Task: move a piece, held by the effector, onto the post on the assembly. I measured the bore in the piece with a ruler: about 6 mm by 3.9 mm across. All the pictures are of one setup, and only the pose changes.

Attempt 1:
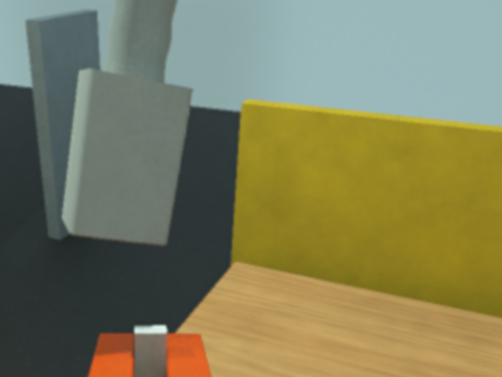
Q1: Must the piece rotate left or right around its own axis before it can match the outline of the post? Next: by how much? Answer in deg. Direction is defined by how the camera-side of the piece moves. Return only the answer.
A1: left, 11°
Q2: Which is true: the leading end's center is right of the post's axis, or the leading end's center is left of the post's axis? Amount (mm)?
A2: left, 6.4 mm
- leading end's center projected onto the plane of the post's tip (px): (114, 322)

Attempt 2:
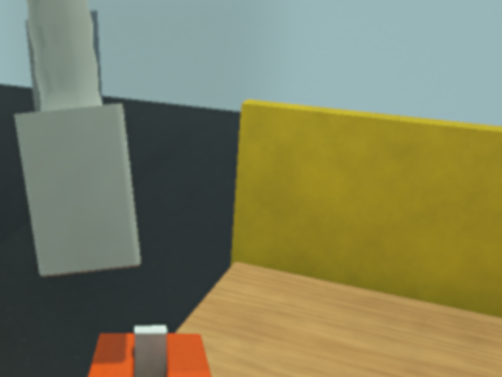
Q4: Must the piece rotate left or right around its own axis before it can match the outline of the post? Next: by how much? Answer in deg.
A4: 0°
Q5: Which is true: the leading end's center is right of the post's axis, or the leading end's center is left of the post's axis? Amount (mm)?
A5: left, 9.7 mm
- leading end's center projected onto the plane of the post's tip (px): (94, 326)

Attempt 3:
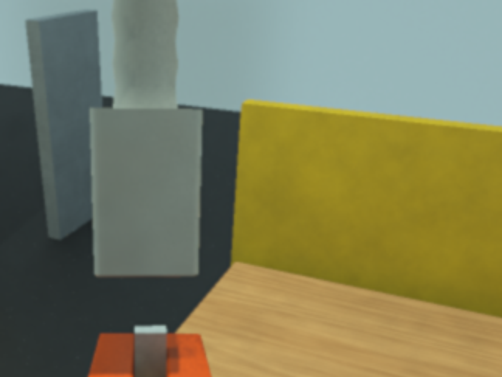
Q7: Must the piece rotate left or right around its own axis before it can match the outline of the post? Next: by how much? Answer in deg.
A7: 0°
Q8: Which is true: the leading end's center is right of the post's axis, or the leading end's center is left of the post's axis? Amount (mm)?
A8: left, 0.8 mm
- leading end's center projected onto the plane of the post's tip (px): (145, 332)

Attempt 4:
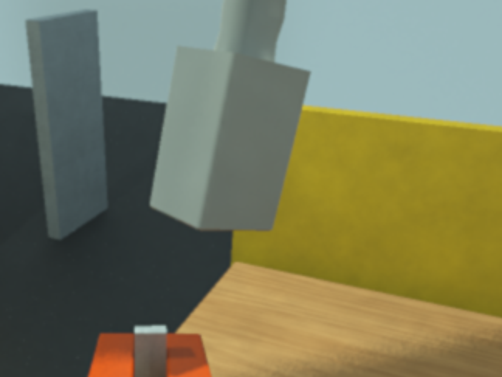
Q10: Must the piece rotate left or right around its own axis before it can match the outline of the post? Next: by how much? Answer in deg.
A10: left, 33°
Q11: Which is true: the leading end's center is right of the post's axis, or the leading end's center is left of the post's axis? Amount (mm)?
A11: right, 9.9 mm
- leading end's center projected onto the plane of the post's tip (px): (207, 329)

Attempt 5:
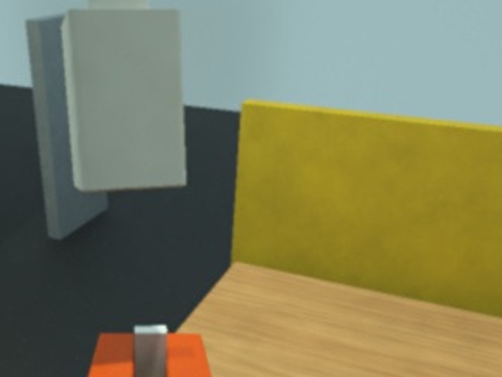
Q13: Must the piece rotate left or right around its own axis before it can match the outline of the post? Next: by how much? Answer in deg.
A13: left, 10°
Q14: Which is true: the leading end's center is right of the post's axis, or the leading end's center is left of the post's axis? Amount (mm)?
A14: left, 3.6 mm
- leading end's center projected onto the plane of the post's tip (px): (129, 329)
